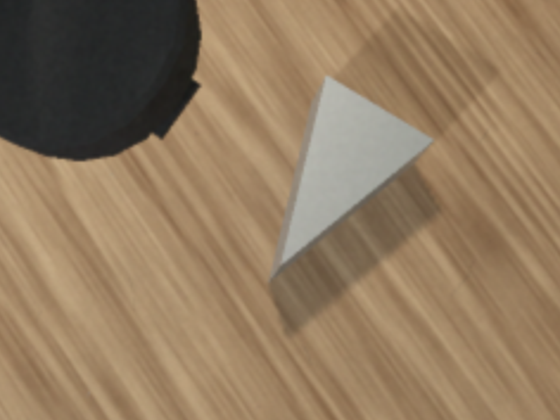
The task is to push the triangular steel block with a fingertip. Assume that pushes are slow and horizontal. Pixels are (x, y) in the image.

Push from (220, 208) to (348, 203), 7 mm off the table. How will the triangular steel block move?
It slides, and turns counterclockwise by about 45° (seen from above).

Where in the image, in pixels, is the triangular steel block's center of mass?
(339, 171)

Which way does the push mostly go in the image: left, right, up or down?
right
